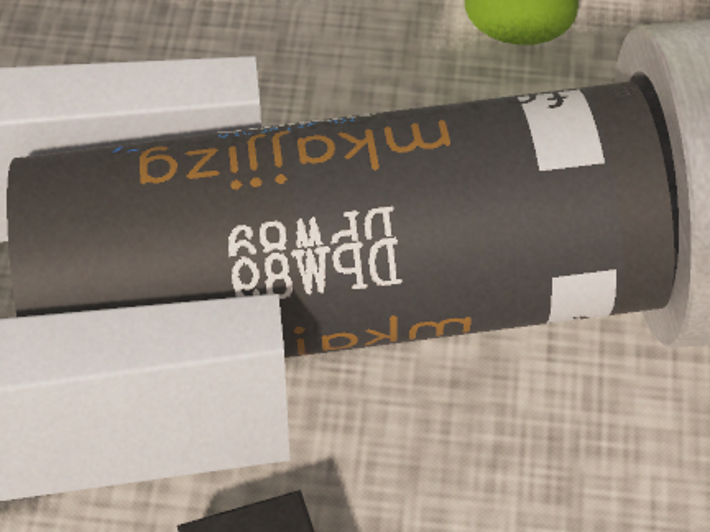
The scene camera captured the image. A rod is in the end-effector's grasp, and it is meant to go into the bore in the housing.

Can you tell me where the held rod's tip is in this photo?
(644, 194)
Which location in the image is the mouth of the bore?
(648, 186)
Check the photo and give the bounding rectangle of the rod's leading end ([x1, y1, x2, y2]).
[617, 81, 674, 308]
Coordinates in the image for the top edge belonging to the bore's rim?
(636, 71)
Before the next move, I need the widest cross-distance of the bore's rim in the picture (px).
231 px
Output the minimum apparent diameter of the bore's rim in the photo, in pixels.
53 px
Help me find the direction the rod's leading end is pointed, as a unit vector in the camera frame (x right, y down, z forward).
[0.99, -0.12, 0.05]
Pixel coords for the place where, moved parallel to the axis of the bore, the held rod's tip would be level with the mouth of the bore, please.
(650, 193)
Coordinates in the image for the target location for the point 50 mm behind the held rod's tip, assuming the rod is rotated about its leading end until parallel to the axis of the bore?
(200, 233)
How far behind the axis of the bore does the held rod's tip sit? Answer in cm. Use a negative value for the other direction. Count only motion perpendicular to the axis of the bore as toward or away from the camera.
-0.06
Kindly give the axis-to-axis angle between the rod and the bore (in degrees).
3 deg
